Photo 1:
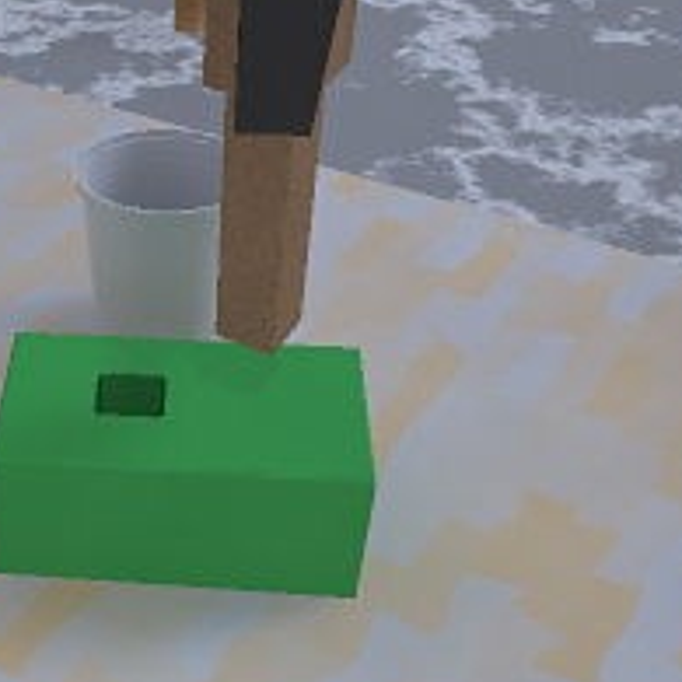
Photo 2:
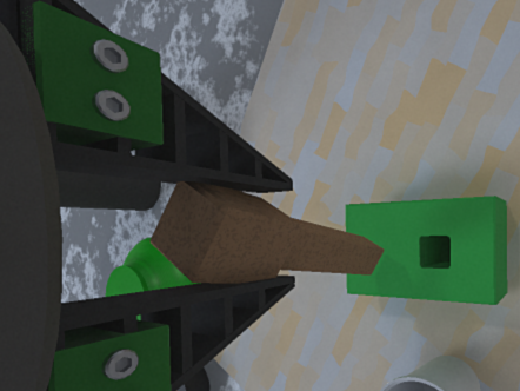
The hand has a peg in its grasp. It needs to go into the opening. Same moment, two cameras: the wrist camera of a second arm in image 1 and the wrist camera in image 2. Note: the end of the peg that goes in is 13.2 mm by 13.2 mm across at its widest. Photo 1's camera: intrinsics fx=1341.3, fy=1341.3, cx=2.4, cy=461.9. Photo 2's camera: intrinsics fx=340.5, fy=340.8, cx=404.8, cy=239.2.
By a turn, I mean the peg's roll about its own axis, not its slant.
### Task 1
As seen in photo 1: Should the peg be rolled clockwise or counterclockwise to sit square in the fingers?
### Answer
counterclockwise
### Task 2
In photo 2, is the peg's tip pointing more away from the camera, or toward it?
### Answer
away
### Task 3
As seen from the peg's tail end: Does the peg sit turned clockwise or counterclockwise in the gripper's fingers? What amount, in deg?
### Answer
clockwise, 28°
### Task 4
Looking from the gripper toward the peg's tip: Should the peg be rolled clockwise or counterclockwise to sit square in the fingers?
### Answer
counterclockwise
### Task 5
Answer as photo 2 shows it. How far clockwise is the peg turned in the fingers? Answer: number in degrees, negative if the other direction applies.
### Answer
28
